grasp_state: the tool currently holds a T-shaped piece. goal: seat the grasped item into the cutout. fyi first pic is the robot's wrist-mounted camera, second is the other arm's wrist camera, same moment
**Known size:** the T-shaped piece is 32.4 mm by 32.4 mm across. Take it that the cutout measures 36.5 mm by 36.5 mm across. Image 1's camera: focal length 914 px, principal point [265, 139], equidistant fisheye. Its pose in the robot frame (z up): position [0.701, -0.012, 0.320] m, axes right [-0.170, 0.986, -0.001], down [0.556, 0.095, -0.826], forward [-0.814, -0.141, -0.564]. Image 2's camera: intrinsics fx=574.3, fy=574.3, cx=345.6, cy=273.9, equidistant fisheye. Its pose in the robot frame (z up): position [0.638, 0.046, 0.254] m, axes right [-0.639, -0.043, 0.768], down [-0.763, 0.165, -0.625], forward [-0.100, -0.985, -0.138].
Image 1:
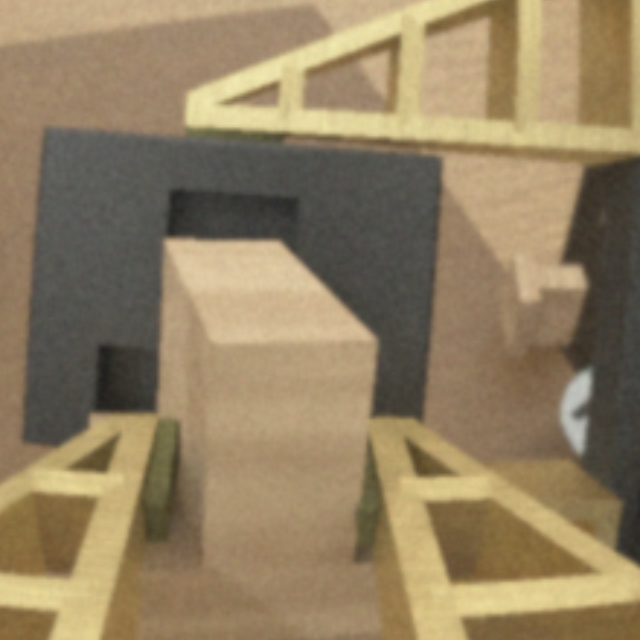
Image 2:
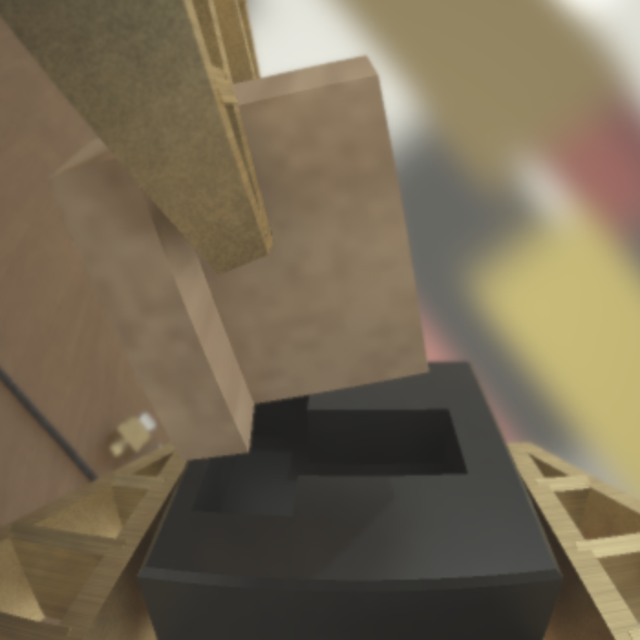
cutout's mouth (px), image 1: [224, 319]
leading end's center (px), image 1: [216, 361]
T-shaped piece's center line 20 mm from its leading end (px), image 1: [245, 425]
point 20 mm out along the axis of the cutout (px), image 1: [214, 335]
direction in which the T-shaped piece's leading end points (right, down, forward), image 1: [-0.21, -0.12, 0.97]
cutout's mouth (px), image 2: [337, 439]
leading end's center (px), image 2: [307, 360]
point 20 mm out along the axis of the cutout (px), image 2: [337, 316]
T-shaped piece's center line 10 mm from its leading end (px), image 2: [289, 302]
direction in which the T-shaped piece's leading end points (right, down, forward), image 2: [0.20, 0.85, 0.50]
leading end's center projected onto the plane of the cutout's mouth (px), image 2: [309, 439]
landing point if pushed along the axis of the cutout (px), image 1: [222, 348]
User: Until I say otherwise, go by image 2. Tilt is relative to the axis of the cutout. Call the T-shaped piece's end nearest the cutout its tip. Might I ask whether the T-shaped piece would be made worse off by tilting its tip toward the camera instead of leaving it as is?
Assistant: No
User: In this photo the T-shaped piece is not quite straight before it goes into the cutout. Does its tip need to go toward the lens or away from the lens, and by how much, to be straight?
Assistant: Toward the lens, 14°
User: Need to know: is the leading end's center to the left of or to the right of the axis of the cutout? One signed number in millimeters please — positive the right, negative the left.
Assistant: -4.2
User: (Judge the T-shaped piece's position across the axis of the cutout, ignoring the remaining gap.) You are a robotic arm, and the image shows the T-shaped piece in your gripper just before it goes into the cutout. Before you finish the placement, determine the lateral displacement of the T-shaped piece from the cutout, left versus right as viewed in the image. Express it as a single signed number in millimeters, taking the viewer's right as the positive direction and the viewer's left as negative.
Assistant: -4.2 mm
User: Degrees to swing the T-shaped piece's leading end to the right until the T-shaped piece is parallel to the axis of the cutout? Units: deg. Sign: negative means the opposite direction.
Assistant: -12
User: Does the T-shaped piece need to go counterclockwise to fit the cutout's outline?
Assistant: No
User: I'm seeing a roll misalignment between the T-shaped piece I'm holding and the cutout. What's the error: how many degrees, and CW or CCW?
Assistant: 2° CCW
